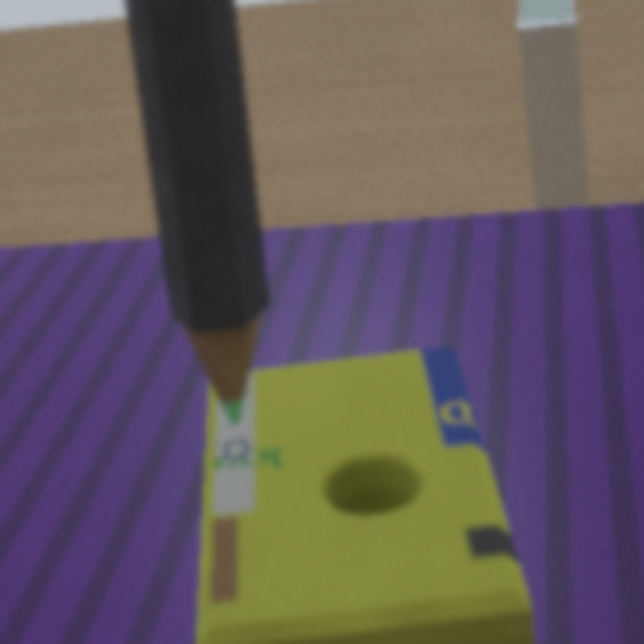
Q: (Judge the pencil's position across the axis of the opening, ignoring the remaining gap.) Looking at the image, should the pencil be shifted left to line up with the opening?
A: No
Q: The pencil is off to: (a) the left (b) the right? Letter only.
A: a
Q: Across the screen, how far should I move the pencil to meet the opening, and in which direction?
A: 10 mm to the right
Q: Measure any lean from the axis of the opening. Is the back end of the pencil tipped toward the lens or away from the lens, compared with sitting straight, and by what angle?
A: Toward the lens, 2°
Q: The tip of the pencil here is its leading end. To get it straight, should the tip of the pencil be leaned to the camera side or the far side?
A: Lean it 2° to the camera side.
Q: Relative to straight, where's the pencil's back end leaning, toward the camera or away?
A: It's leaning toward the camera.
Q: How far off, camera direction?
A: 2 mm too close to the camera.
